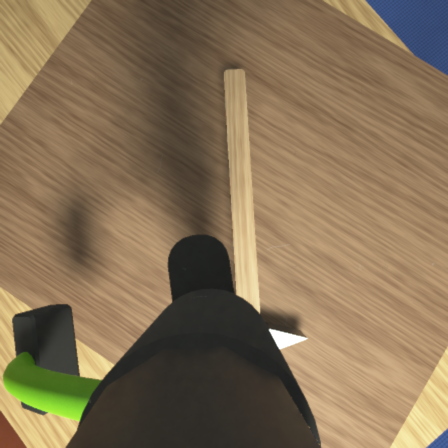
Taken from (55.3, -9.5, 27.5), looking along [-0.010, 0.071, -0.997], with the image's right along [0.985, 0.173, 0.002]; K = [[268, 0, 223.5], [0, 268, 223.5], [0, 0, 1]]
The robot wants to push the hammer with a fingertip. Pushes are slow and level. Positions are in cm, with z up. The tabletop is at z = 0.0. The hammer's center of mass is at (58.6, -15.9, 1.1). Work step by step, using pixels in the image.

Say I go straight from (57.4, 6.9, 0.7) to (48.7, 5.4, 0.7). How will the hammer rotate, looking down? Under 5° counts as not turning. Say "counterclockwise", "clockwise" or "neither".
Center of mass: (245, 314)
Path: (270, 91) to (185, 90)
Looking along the push, its line passes 22.7 cm right of the center of mass.
Pushing on the right turns it counterclockwise.
Answer: counterclockwise
